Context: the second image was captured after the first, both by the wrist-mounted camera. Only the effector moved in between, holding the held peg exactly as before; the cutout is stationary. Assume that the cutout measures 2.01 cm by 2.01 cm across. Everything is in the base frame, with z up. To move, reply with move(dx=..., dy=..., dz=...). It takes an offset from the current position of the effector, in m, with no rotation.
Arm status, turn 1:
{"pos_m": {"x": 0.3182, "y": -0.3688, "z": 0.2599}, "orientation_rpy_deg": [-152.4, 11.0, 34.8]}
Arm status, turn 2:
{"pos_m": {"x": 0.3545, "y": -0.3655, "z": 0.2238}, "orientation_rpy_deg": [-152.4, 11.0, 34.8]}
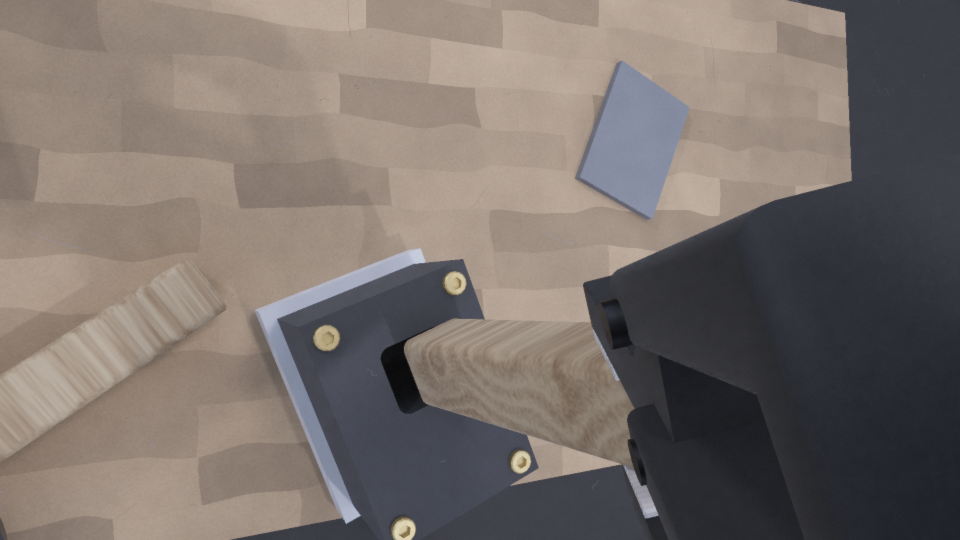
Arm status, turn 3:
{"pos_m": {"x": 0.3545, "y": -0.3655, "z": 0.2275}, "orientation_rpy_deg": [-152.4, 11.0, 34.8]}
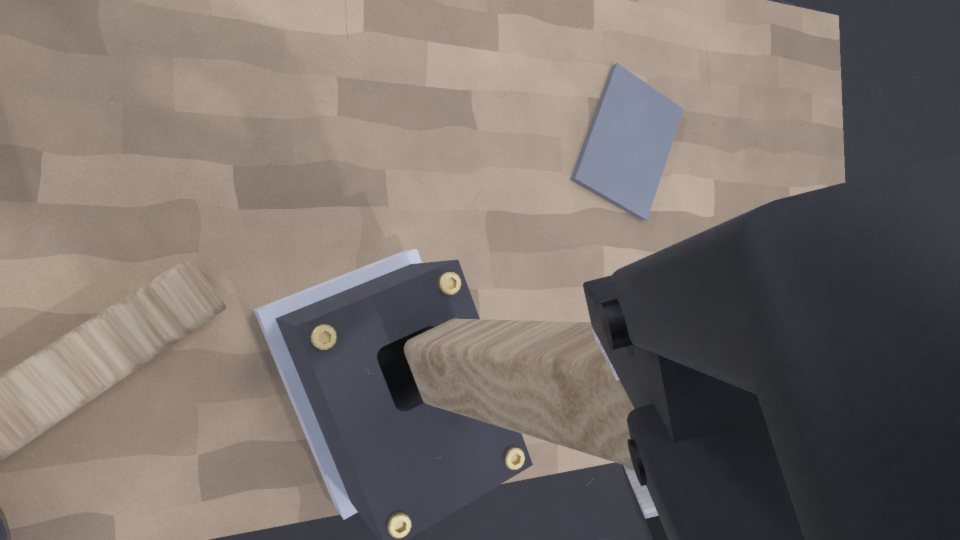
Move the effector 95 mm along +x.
move(dx=0.0950, dy=0.0000, dz=0.0000)
